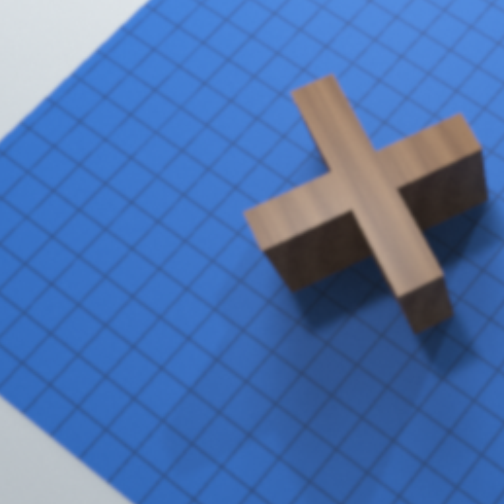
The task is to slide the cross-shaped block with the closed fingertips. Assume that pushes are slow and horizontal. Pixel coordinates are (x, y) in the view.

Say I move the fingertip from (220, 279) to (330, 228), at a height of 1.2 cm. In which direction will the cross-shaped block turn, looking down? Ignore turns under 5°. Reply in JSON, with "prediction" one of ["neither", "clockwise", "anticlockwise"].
{"prediction": "neither"}
